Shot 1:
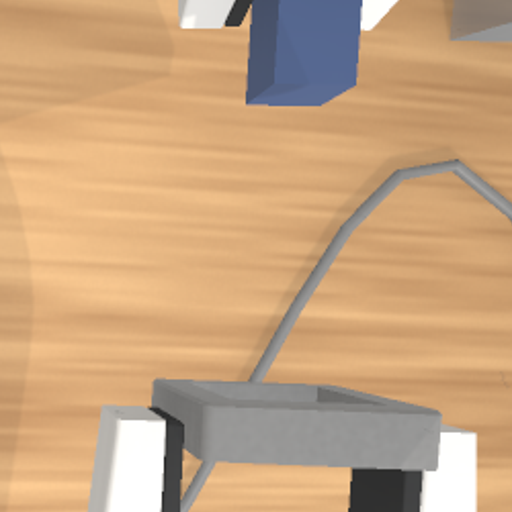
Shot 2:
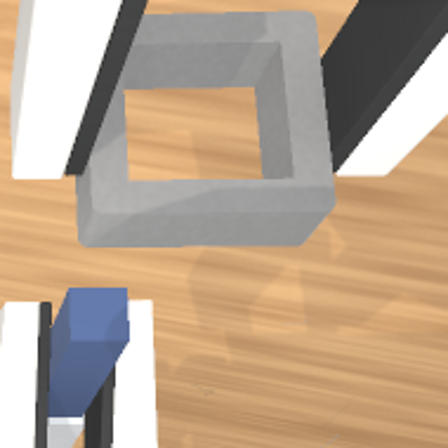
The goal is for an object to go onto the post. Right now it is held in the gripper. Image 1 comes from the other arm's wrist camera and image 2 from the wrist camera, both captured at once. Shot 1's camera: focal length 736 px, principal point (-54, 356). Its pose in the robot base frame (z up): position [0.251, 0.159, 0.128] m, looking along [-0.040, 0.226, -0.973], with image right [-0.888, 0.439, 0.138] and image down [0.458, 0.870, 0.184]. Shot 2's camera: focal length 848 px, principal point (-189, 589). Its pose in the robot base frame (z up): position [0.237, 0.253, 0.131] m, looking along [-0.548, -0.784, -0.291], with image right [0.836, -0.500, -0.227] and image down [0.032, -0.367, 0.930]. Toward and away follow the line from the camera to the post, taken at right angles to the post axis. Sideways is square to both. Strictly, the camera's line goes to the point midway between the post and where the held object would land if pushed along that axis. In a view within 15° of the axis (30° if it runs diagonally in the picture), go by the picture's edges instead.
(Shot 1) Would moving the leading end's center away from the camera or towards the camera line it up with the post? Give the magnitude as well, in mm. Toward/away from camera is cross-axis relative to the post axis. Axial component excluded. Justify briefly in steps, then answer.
Shot 1: leading end at (277, 392), post at (297, 95)
Shot 2: leading end at (183, 151), post at (99, 313)
Let g be the gap along the axis, d the offset away from shot 1's camera, and s the offset to the right in shot 1
s ≈ 0.0 mm
In shot 1 it looks 26.4 mm out along the axis: 0.97 g + 0.25 d = 26.4
In shot 2 it looks 0.0 mm across the axis (right is positive): -0.75 d - 0.66 s = 0.0
Solving: g = 27.2 mm, d = 0.0 mm
Answer: 0.0 mm
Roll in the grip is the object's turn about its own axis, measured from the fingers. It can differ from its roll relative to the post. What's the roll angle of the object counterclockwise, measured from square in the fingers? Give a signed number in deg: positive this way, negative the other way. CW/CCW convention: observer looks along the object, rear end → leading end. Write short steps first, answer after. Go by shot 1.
Across its leading end, its midline runs from (174, 388) to (383, 396)
Square in the fingers, that would run from (174, 388) to (383, 396)
So it's rolled about 0°
Answer: 0
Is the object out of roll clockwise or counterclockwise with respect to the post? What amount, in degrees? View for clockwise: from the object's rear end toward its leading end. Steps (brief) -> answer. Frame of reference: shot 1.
Across its leading end, its midline runs from (174, 388) to (383, 396)
Matched to the post, that would run from (174, 388) to (383, 396)
So it's rolled about 0°
Answer: 0°
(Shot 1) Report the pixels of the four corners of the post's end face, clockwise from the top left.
(245, 105), (273, 83), (356, 85), (319, 106)
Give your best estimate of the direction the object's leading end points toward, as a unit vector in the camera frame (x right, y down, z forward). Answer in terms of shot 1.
[0.03, -1.00, -0.08]
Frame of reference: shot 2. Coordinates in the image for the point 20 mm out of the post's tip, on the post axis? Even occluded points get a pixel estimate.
(155, 205)
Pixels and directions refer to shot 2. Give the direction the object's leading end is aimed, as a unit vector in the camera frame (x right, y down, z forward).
[0.06, 0.21, 0.98]
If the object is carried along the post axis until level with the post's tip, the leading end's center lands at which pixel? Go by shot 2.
(99, 313)
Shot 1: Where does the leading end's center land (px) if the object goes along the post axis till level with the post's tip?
(297, 95)
